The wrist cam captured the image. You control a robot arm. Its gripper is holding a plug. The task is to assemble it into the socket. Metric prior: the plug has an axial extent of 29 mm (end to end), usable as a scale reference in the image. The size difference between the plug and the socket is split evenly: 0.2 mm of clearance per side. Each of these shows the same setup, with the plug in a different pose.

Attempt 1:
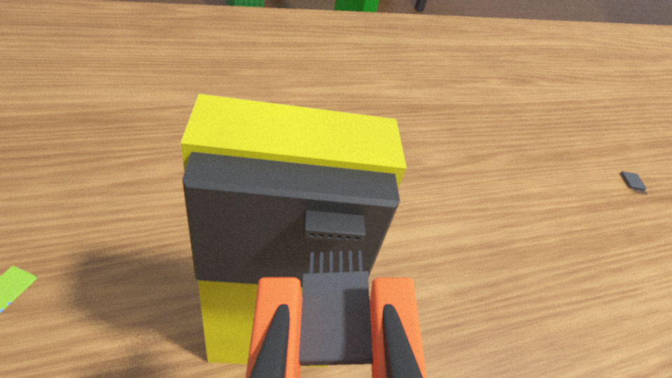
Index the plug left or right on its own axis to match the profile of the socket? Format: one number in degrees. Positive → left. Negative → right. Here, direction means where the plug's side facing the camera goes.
-14
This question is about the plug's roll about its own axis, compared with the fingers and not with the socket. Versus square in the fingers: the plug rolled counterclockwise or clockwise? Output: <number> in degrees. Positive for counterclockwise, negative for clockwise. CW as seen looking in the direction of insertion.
4
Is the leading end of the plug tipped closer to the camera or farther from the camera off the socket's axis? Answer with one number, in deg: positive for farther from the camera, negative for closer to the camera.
-3
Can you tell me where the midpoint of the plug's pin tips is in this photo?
(336, 252)
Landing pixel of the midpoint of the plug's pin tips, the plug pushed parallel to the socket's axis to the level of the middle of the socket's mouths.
(335, 232)

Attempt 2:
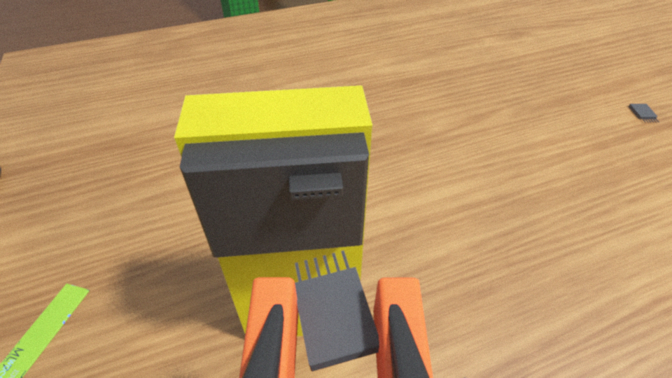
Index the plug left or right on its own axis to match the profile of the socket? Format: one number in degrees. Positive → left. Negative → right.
-5
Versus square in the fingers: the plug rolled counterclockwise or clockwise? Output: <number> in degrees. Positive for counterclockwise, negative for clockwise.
6
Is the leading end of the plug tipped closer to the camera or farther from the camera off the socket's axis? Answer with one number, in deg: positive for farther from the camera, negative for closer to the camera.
4
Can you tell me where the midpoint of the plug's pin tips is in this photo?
(319, 257)
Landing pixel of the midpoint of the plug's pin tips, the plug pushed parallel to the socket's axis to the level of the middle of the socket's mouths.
(313, 184)

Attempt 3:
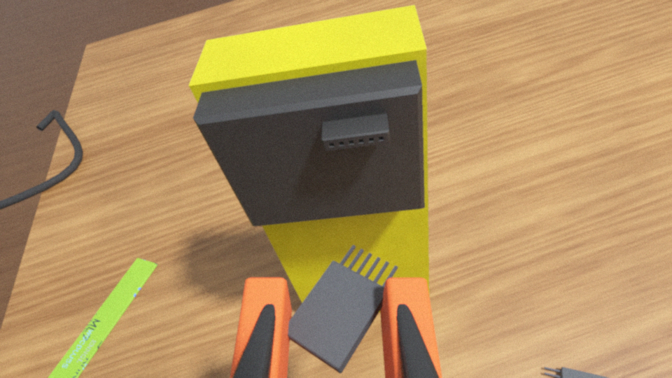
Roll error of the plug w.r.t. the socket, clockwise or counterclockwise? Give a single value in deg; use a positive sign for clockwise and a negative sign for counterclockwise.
0
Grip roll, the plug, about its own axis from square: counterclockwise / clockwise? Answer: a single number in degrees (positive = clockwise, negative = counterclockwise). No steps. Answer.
-12
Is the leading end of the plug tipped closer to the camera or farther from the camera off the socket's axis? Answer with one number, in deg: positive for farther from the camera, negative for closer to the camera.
-5
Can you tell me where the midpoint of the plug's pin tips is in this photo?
(374, 256)
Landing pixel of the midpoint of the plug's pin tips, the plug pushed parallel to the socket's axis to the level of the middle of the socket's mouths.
(370, 195)

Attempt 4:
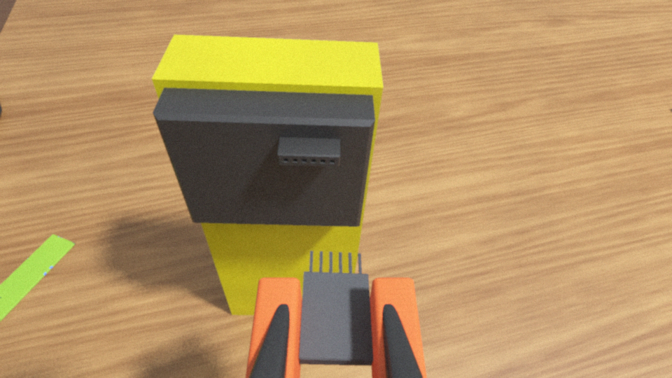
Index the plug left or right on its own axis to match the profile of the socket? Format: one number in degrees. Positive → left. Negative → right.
2
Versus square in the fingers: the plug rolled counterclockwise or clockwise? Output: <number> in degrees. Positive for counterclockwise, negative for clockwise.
-4
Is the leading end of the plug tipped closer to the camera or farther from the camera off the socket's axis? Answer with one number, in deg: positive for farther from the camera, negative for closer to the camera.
1
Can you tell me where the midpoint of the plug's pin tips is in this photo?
(335, 252)
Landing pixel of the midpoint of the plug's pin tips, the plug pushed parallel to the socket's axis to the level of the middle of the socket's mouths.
(335, 193)

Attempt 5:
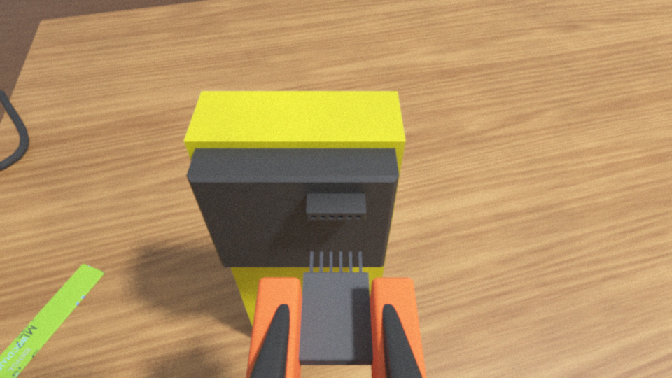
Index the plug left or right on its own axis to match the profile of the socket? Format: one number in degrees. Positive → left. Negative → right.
0
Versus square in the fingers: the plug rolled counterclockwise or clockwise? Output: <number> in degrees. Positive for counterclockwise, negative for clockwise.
0
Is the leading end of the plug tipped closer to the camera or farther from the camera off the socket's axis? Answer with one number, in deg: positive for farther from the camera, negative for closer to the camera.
0
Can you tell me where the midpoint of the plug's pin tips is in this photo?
(336, 252)
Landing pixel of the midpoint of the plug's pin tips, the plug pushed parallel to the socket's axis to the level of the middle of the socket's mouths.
(336, 217)
